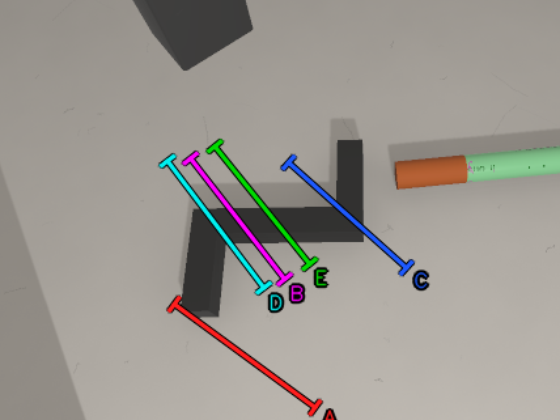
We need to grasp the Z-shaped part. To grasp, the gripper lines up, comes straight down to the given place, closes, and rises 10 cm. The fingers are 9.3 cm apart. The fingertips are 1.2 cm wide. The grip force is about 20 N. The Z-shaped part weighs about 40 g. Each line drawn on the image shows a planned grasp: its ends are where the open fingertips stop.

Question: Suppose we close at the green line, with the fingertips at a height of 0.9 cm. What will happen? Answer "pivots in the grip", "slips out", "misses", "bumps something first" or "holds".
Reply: holds
